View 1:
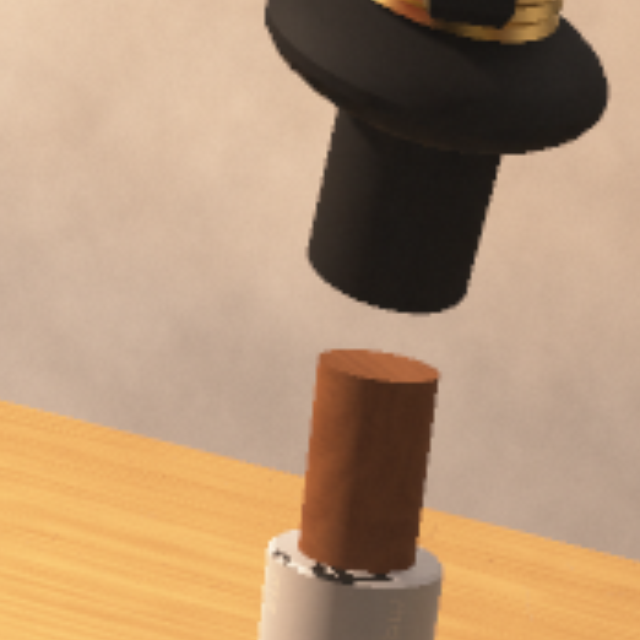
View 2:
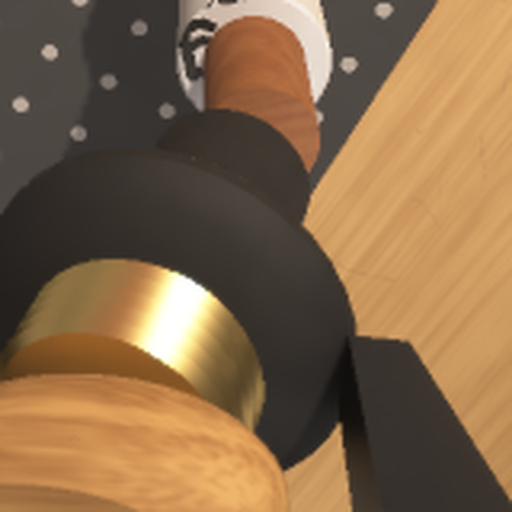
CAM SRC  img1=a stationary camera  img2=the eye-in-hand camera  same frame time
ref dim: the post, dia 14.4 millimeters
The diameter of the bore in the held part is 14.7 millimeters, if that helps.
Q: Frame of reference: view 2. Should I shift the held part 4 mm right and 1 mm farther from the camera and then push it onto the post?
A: Not yet. Tilt the held part's tail end 15.9° right and 2.1° closer to the camera, pivoting on its leading end. Then make that move, and guide it straight on.
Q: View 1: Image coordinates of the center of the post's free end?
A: (379, 365)
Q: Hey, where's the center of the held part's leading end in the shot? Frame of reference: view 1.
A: (386, 272)
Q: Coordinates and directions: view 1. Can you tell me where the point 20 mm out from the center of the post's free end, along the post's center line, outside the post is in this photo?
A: (399, 191)
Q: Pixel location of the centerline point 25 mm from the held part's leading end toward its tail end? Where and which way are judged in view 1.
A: (436, 63)
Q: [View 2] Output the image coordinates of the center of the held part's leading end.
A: (230, 179)
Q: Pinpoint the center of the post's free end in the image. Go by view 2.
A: (261, 141)
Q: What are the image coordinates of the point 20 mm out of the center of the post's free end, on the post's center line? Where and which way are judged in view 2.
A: (269, 228)
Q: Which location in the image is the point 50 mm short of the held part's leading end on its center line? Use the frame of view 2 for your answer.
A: (77, 501)
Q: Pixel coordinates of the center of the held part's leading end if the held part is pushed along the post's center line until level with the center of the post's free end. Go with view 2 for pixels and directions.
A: (228, 132)
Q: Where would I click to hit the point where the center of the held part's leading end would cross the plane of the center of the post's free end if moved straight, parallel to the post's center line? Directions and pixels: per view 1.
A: (375, 373)
